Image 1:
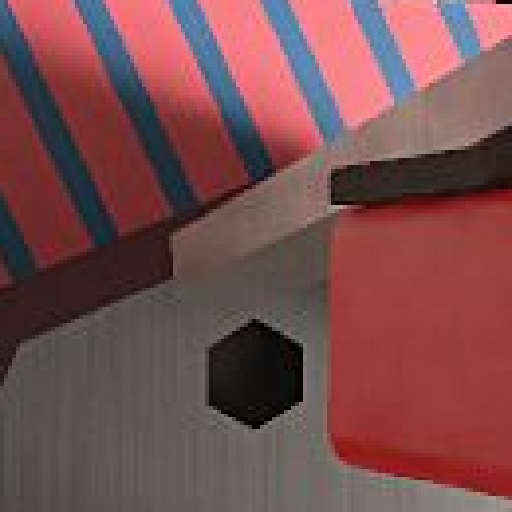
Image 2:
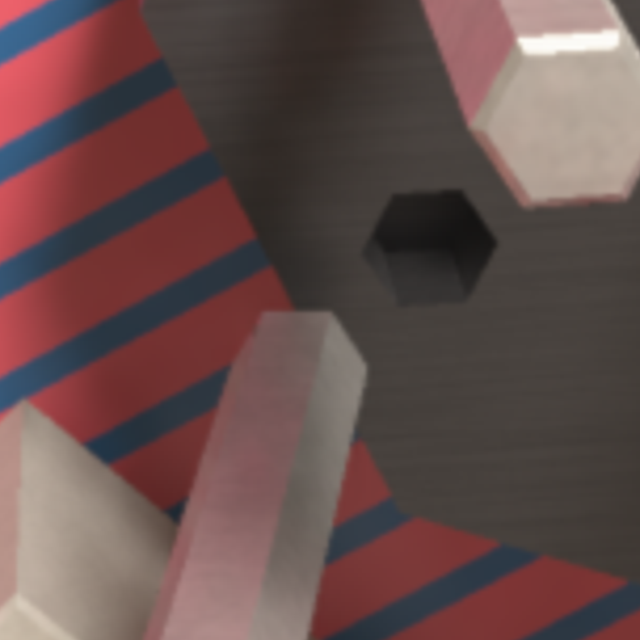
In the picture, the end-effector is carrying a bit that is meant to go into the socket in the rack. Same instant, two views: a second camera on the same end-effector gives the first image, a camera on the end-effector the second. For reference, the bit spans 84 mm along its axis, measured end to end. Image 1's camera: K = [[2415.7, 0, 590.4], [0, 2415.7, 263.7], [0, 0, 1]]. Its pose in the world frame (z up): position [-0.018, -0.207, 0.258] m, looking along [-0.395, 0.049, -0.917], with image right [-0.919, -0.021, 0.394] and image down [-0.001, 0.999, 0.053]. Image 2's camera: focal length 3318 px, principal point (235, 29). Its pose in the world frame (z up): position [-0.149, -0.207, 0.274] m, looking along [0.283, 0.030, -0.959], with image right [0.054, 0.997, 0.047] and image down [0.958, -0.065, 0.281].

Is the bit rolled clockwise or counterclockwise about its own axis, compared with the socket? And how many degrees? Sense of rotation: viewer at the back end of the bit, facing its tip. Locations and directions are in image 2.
2° clockwise

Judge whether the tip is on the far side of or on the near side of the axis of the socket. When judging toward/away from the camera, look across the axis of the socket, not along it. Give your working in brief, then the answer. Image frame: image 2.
Image 2: tip at (300, 363), socket at (429, 248)
Image 1: tip at (219, 264), socket at (255, 374)
Let g be the gap along the axis, d the offset away from image 2's camera, and s the offset to the right in image 2
s ≈ -10.1 mm
In image 2 it looks 4.8 mm out along the axis: 0.36 g + 0.93 d + 0.06 s = 4.8
In image 1 it looks -5.6 mm out along the axis: 0.28 g - 0.83 d + 0.48 s = -5.6
Solving: g = 6.8 mm, d = 3.2 mm
Answer: Far side
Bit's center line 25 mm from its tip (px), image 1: (306, 221)
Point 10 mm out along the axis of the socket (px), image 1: (289, 386)
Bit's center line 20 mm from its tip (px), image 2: (264, 494)
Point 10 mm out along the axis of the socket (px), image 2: (446, 301)
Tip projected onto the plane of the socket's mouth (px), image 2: (293, 325)
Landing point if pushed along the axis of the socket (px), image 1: (198, 260)
